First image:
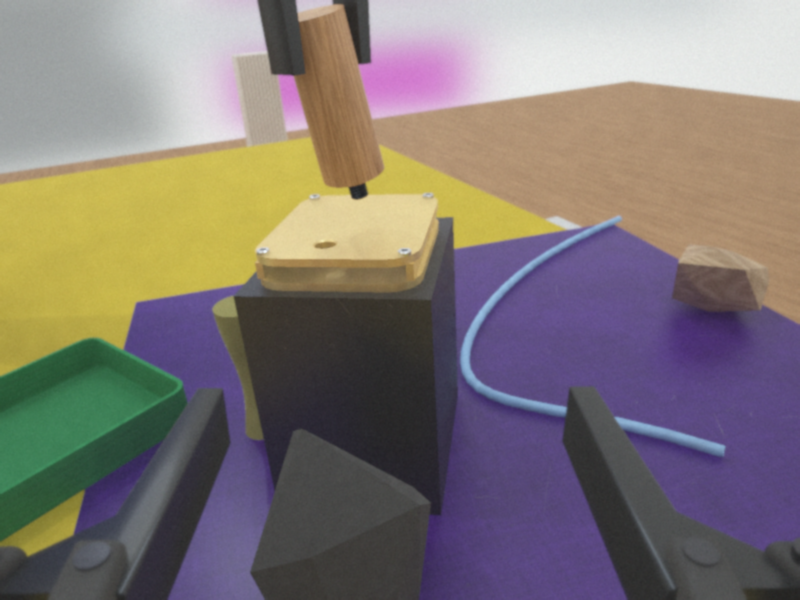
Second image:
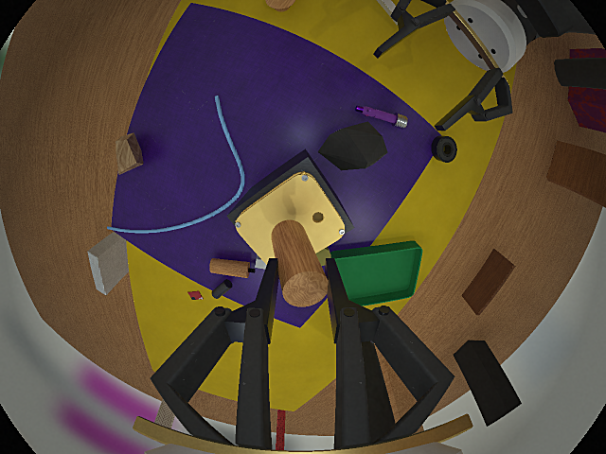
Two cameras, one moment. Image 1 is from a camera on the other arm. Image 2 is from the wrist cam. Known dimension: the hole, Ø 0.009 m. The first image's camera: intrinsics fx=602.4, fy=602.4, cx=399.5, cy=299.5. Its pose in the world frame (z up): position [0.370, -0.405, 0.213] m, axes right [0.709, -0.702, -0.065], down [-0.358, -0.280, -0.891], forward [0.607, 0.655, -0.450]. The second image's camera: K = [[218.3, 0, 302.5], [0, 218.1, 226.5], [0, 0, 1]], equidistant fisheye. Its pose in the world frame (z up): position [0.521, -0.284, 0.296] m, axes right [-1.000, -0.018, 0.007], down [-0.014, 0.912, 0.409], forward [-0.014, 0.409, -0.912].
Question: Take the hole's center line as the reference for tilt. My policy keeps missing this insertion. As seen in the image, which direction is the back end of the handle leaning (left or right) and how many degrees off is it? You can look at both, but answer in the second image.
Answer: Right, 11 degrees
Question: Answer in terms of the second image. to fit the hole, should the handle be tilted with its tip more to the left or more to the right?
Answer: right
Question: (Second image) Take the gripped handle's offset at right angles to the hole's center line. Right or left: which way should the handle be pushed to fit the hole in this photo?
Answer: It should be pushed to the right.
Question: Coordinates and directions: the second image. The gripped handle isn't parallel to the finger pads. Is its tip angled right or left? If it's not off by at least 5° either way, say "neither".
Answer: Left
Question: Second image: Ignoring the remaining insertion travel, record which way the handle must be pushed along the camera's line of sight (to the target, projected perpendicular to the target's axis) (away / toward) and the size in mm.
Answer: Toward, 5.4 mm
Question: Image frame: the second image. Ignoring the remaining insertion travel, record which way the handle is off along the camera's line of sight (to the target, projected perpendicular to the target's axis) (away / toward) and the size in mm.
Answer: Away, 5.4 mm
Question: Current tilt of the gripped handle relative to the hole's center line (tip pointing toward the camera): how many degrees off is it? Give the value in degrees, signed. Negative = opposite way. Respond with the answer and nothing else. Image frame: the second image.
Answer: 1
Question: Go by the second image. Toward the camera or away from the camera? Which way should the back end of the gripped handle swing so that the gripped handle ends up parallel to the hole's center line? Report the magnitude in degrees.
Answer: 1° toward
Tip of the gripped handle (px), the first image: (359, 195)
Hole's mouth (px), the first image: (325, 244)
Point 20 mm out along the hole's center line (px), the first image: (319, 196)
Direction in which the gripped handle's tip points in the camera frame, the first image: [0.21, 0.81, 0.55]
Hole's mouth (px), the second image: (318, 217)
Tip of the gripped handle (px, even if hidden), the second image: (286, 230)
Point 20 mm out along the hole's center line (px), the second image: (320, 227)
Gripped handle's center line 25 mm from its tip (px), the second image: (291, 245)
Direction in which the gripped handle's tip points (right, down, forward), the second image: [-0.20, -0.41, 0.89]
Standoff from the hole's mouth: 12.4 mm
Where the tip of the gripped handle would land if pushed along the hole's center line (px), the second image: (287, 224)
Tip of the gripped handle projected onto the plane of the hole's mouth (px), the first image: (362, 223)
